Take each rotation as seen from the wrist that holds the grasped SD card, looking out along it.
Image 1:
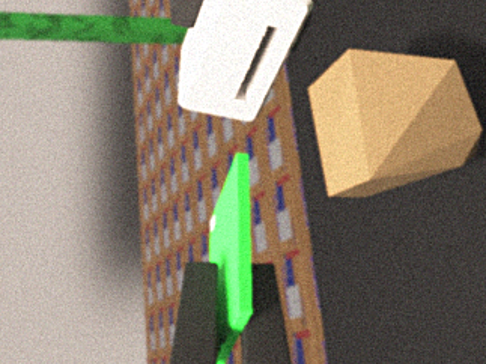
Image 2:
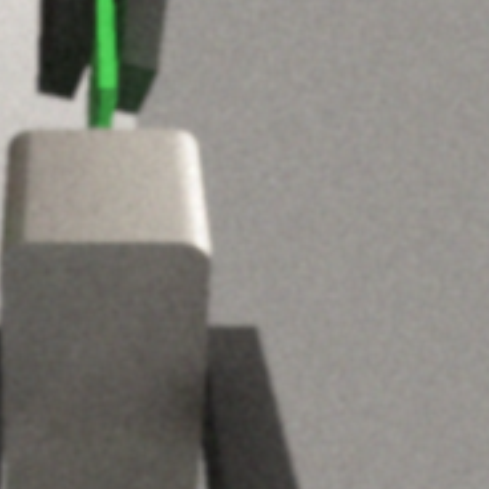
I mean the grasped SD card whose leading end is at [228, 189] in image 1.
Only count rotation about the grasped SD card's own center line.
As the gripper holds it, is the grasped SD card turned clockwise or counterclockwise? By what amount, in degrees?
12° clockwise
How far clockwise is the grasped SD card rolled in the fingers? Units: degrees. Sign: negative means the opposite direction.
12
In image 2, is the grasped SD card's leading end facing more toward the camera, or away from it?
Toward
